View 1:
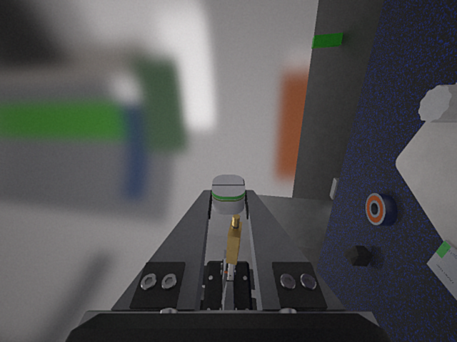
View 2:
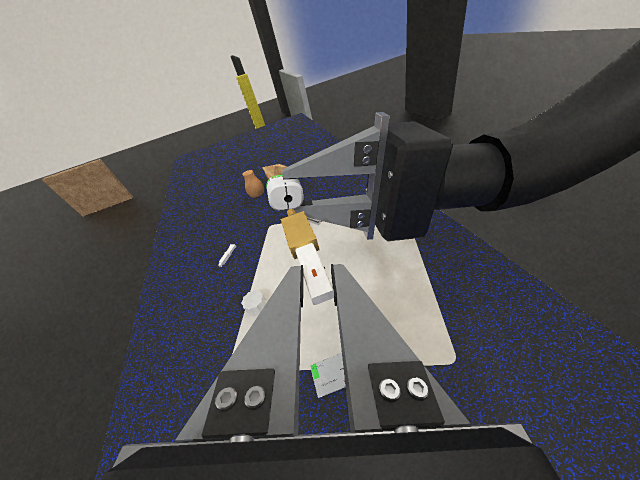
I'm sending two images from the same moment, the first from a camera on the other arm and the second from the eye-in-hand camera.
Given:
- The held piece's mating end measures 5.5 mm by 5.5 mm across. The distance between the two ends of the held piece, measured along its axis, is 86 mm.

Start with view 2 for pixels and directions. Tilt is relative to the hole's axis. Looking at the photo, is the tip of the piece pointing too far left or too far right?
It's pointing too far left.
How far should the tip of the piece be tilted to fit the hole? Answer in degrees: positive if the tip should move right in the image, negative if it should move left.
+2°
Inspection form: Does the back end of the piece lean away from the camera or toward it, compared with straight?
The back end leans 2° toward the camera.
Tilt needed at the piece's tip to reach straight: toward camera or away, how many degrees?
Toward, 2°
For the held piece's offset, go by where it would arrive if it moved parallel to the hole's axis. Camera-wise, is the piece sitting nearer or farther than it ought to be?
farther
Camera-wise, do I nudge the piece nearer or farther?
nearer
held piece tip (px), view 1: (236, 216)
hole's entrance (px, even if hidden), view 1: (229, 204)
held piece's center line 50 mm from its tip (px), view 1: (232, 257)
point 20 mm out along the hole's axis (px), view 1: (229, 224)
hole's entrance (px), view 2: (288, 198)
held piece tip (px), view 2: (291, 212)
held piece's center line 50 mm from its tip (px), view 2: (306, 252)
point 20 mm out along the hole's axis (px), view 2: (292, 212)
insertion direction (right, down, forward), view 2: [-0.23, -0.59, 0.78]
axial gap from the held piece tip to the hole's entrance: 11 mm
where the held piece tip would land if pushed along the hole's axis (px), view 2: (288, 204)
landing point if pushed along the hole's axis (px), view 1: (236, 204)
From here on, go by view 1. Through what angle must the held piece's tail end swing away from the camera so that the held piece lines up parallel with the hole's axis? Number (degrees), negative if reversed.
2
